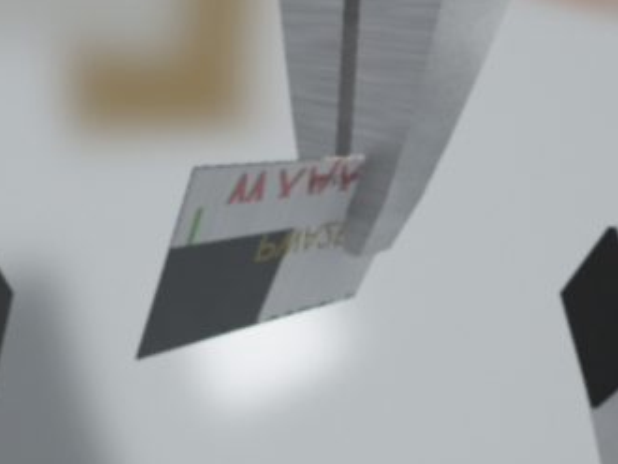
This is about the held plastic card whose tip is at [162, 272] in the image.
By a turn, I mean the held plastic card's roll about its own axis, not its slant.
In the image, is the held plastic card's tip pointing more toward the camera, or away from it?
toward

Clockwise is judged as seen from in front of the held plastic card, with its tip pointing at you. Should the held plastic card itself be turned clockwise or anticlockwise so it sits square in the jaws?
anticlockwise
